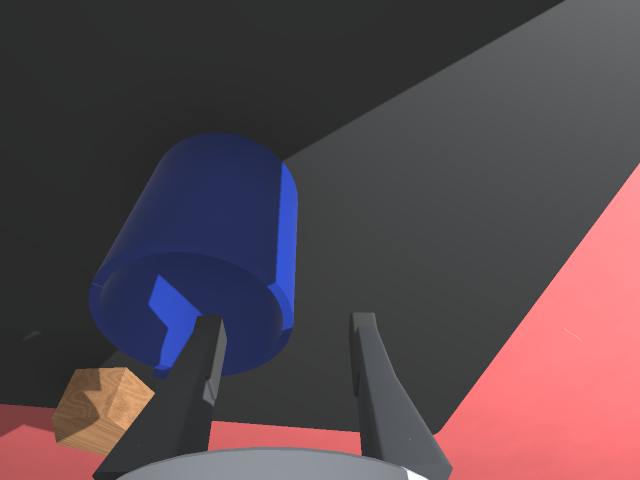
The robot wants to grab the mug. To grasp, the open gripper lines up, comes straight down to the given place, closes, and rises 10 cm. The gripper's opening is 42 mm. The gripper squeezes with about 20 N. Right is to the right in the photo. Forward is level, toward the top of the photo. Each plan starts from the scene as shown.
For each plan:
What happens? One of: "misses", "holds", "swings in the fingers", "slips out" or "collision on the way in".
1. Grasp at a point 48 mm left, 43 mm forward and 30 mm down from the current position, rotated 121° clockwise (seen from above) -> collision on the way in
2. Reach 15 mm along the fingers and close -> holds
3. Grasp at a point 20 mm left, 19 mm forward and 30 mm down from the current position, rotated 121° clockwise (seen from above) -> holds
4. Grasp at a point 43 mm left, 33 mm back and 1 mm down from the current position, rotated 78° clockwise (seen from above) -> misses
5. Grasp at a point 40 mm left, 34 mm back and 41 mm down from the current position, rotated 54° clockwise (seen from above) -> collision on the way in
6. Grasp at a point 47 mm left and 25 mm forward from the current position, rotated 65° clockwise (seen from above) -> misses
